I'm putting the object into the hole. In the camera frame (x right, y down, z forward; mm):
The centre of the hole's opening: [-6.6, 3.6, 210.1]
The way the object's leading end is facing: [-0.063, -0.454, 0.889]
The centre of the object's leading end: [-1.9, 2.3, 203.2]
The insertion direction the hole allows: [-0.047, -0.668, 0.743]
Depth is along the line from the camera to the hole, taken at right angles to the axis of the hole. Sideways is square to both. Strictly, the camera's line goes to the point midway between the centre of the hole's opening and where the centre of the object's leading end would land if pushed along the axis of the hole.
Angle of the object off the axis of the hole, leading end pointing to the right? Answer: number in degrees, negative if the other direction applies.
-1

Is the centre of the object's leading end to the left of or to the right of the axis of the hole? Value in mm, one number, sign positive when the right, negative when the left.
4.7

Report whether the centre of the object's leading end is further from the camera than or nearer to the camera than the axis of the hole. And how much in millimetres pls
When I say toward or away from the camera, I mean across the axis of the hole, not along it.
5.5 mm nearer

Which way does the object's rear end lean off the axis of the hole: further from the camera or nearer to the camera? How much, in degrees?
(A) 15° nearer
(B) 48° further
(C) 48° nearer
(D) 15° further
A
